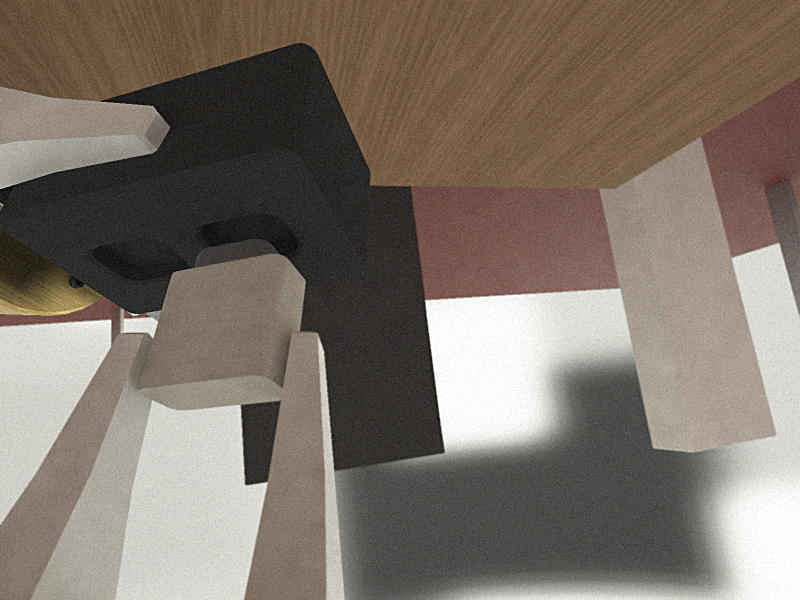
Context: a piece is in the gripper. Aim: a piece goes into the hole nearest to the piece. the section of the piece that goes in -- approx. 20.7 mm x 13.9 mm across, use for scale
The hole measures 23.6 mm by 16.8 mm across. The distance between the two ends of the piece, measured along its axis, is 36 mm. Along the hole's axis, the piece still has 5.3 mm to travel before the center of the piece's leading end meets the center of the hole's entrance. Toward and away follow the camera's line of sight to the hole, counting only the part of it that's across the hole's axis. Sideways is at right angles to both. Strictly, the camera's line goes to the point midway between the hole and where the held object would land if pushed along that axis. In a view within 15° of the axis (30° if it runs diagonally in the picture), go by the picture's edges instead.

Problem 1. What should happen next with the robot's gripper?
It's lined up and straight, so slide it straight in.

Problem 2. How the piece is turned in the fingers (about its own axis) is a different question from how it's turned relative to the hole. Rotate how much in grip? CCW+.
-15°

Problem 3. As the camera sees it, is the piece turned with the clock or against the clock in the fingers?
against
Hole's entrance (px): (249, 242)
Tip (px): (243, 258)
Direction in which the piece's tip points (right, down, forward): [0.00, -0.85, 0.52]
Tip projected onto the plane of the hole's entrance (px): (247, 242)
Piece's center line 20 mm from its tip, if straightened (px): (229, 327)
